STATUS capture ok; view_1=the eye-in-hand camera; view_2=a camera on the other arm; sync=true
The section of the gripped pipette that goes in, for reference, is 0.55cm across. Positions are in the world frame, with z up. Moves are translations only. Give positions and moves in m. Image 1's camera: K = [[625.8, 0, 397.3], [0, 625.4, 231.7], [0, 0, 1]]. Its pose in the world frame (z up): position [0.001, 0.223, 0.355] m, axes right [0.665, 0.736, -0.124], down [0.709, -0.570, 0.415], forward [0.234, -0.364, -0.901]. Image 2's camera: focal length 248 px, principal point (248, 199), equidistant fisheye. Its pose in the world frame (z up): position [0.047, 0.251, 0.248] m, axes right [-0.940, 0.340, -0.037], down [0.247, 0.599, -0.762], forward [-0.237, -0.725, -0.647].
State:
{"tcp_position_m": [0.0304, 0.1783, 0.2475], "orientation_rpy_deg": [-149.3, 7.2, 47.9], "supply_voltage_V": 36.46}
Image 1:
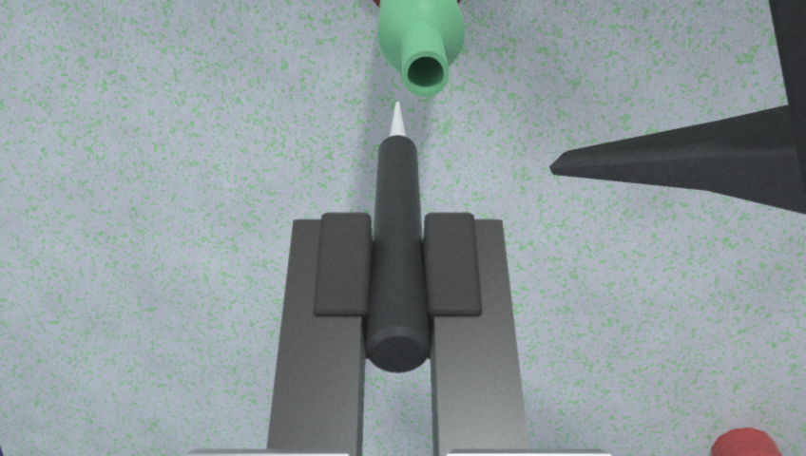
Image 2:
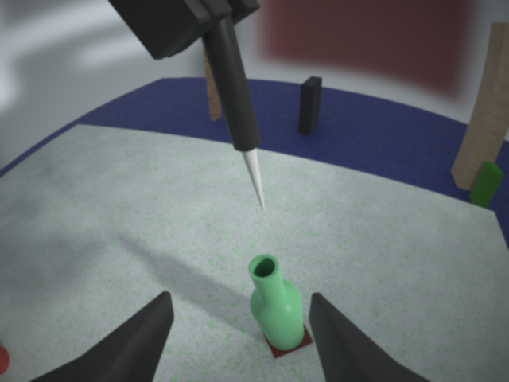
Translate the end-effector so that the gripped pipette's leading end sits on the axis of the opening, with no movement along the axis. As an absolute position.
[0.0388, 0.1834, 0.2459]
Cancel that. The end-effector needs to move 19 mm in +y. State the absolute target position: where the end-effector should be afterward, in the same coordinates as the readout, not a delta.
[0.0304, 0.1973, 0.2475]
